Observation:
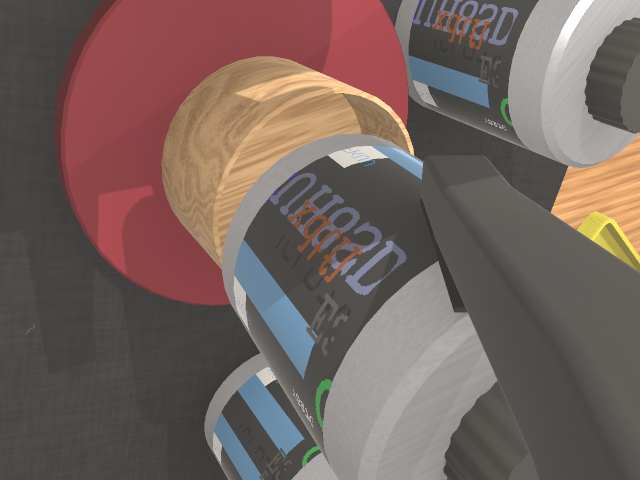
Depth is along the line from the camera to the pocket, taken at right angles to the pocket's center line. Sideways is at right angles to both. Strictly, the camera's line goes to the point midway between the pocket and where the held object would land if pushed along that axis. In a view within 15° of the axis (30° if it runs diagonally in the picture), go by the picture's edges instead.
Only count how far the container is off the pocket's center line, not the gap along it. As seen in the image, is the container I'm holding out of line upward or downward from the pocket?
downward
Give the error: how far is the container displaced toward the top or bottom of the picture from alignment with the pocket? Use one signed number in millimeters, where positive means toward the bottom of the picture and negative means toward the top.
+7 mm
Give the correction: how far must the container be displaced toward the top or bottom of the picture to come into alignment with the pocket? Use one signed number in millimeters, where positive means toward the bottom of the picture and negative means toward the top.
-7 mm
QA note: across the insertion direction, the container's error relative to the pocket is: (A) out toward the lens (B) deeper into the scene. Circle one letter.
A
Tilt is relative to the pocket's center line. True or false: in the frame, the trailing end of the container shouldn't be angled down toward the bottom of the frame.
True
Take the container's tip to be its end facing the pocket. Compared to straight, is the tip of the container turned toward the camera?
No
